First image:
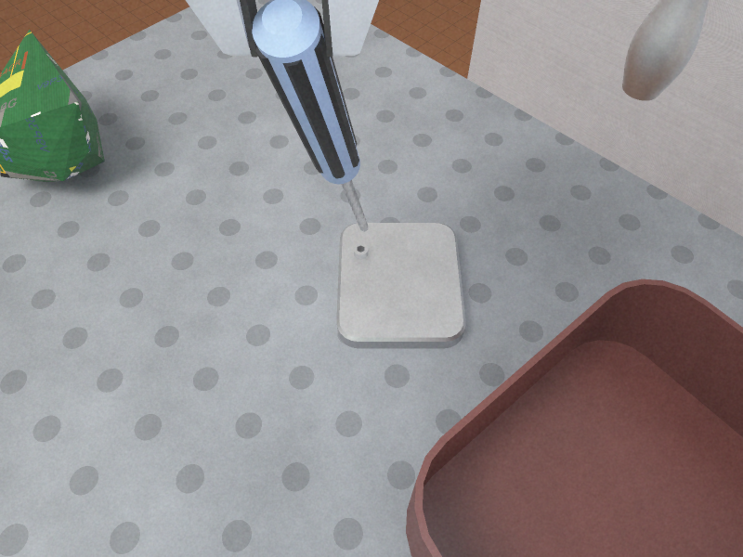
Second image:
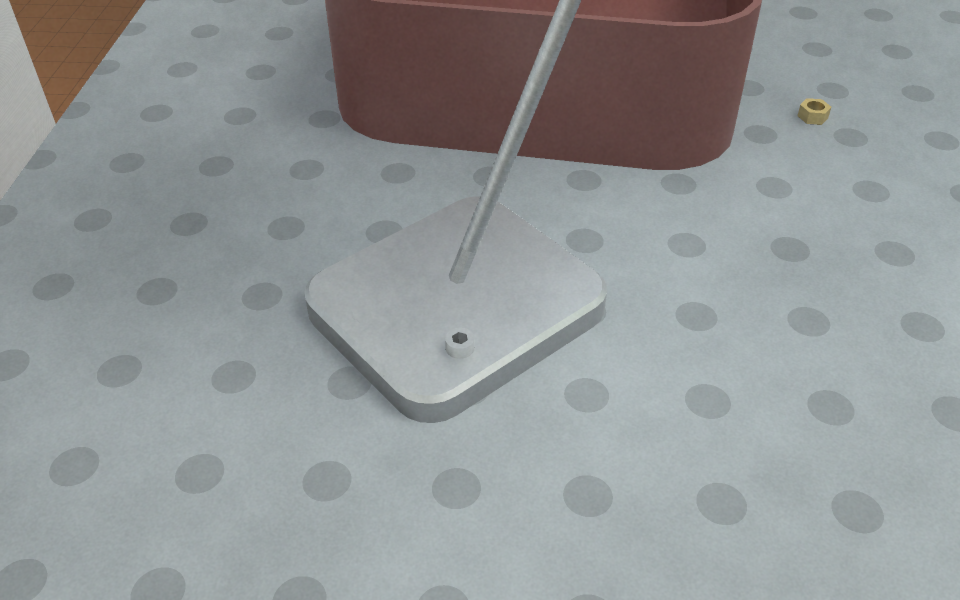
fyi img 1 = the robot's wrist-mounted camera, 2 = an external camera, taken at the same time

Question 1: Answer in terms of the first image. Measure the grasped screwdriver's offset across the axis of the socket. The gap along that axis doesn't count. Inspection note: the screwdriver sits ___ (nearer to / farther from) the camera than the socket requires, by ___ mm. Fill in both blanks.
Nearer to, 1.0 mm
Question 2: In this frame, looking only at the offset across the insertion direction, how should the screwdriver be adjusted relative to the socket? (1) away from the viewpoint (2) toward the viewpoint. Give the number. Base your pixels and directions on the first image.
1
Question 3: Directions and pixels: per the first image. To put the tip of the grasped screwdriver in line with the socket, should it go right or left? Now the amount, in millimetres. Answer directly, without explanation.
left, 2.1 mm
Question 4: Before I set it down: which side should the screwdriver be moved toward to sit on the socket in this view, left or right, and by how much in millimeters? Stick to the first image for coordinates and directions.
Left, 2.1 millimeters
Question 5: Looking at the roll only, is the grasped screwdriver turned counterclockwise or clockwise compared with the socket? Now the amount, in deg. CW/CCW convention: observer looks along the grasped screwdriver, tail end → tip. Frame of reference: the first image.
0°
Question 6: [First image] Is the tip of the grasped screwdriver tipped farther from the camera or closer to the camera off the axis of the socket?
farther
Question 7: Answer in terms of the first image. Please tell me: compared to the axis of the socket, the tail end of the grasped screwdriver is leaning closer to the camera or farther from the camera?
closer
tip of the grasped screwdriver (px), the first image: (364, 227)
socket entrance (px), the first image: (360, 248)
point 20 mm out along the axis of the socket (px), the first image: (360, 224)
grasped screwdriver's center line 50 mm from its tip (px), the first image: (350, 193)
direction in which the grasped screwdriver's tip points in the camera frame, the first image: [0.09, 0.18, 0.98]
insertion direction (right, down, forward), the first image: [0.00, 0.54, 0.84]
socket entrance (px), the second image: (459, 338)
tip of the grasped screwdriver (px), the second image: (455, 279)
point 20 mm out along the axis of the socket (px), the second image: (458, 282)
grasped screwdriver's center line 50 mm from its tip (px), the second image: (529, 100)
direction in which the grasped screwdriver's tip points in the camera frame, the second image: [-0.34, 0.78, 0.52]
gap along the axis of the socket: 18.7 mm
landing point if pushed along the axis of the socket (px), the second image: (457, 331)
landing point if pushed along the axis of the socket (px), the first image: (364, 250)
